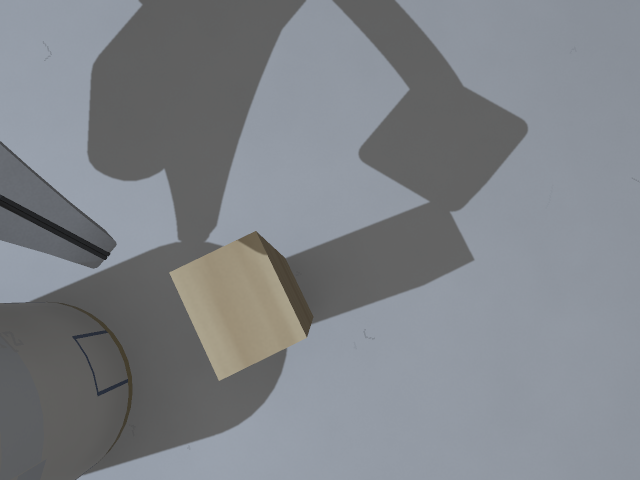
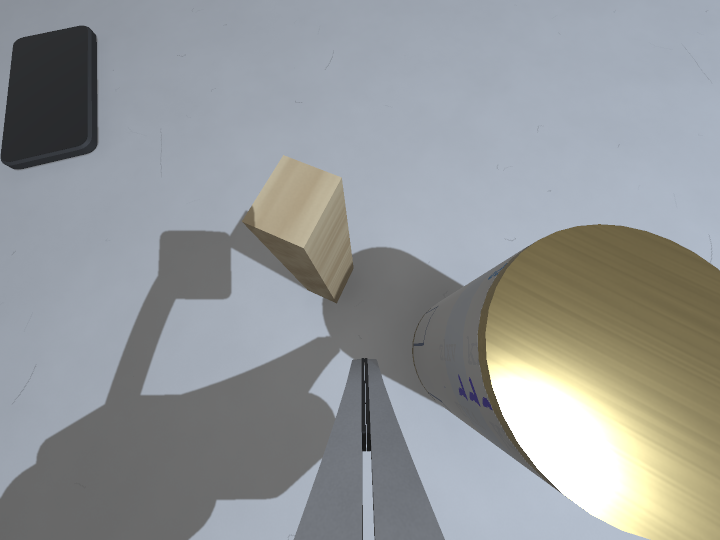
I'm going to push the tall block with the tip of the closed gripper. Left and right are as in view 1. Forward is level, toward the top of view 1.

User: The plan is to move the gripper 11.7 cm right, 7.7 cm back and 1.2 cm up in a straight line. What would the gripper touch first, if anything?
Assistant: The tall block
